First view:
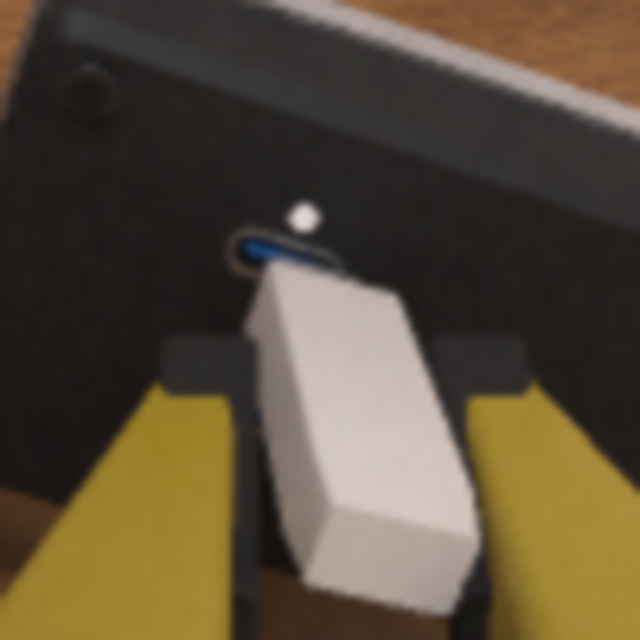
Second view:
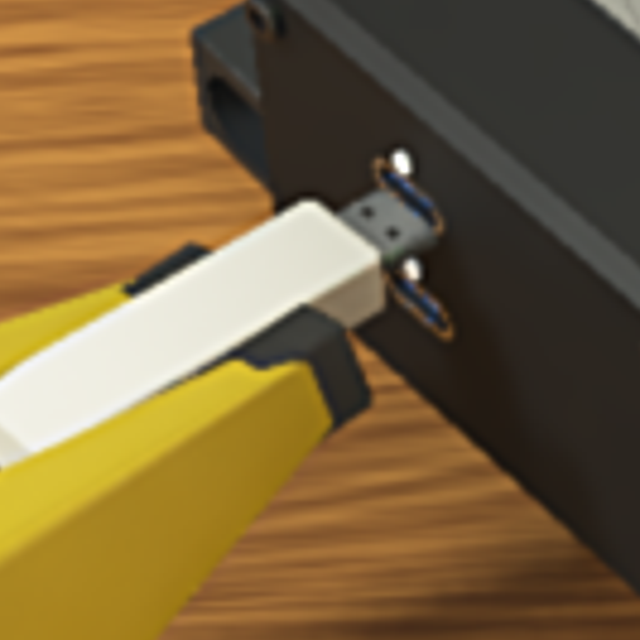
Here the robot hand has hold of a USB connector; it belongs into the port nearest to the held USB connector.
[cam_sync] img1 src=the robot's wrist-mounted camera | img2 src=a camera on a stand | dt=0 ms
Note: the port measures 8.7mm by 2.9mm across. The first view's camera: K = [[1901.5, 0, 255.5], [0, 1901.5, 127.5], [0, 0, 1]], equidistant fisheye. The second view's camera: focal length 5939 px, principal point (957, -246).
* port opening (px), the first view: (285, 262)
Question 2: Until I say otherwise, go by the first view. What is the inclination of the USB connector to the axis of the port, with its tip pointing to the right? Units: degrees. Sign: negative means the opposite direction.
-3.6
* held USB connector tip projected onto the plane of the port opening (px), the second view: (423, 208)
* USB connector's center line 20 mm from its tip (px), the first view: (342, 384)
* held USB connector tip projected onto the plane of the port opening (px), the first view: (310, 270)
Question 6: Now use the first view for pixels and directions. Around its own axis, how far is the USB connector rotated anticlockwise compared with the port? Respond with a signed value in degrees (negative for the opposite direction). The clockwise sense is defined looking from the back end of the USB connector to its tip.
1.9
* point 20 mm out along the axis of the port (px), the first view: (296, 379)
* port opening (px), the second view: (408, 195)
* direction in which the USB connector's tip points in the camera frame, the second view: [0.72, -0.41, 0.56]
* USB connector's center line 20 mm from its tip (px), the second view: (233, 319)
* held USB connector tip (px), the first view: (311, 278)
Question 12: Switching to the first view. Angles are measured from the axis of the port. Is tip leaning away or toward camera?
away
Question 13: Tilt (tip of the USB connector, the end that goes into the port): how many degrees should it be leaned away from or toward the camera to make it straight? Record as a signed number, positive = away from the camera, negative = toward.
-2.6°
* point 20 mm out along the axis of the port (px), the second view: (228, 304)
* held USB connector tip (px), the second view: (409, 216)
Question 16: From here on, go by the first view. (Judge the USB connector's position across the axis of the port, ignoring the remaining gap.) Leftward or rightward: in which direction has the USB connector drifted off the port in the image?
Rightward
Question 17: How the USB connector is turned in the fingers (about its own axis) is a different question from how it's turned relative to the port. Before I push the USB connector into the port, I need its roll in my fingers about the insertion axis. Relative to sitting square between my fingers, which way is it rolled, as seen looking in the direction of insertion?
Clockwise
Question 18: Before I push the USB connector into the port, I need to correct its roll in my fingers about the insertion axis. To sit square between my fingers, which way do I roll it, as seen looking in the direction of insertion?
Counterclockwise
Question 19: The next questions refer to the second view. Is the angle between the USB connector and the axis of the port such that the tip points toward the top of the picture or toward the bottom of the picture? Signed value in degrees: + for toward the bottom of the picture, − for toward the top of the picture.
0.9
